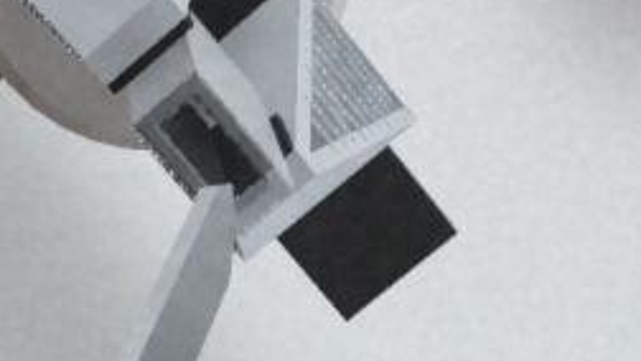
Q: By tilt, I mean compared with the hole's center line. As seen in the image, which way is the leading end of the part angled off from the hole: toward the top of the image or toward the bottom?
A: top
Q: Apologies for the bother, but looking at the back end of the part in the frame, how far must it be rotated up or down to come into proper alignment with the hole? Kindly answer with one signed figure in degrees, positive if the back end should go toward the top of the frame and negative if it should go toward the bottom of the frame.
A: +9°
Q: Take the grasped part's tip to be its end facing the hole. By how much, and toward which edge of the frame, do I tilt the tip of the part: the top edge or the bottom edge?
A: 9° toward the bottom edge
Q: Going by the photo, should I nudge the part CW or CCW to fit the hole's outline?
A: Nudge it 33° CCW.
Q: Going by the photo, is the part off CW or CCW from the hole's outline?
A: It's off 33° CW.
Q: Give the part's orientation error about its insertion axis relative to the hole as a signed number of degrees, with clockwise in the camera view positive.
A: 33°
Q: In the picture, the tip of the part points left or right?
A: right
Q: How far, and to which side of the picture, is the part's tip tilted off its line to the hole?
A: 15° to the right
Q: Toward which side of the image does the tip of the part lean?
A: Right
